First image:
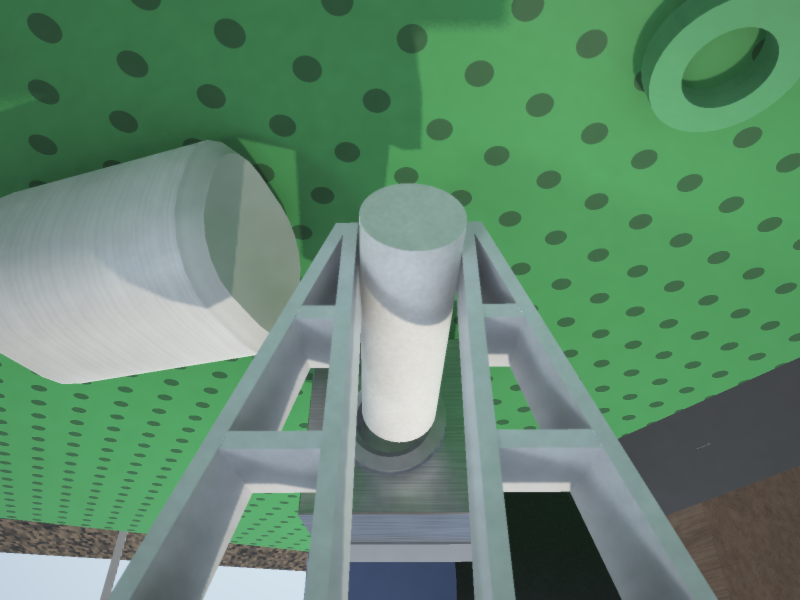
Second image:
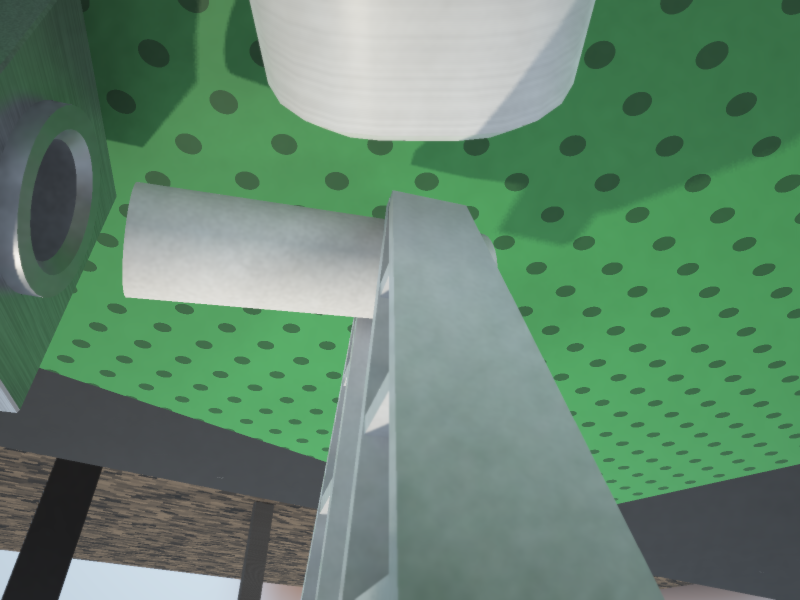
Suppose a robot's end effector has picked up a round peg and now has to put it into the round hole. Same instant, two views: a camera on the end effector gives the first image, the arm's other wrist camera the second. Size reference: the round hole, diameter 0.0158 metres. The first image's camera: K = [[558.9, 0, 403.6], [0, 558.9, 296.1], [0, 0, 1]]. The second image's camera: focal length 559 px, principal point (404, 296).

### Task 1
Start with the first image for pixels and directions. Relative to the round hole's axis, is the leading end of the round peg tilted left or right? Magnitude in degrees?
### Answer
4.3 degrees left
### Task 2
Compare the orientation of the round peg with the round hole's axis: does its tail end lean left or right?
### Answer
Right
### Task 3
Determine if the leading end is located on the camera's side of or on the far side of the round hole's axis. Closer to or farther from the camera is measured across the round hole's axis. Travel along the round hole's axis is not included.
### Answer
Camera's side
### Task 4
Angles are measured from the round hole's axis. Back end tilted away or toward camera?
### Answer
away
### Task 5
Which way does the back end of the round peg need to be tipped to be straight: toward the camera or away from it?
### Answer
The back end needs to be tipped toward the camera.
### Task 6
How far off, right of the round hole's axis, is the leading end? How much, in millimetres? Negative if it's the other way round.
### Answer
+1.9
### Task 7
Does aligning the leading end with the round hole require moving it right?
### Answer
No
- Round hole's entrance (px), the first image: (390, 415)
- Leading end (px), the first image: (399, 408)
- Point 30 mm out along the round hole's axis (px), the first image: (384, 346)
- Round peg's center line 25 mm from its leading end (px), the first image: (404, 331)
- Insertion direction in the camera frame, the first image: [0.02, 0.59, 0.81]
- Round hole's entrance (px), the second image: (65, 203)
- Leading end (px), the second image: (132, 239)
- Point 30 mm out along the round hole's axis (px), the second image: (297, 246)
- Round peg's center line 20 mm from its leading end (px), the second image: (283, 257)
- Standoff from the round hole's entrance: 8.6 mm
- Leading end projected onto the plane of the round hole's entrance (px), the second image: (61, 227)
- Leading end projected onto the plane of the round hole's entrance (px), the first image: (400, 425)
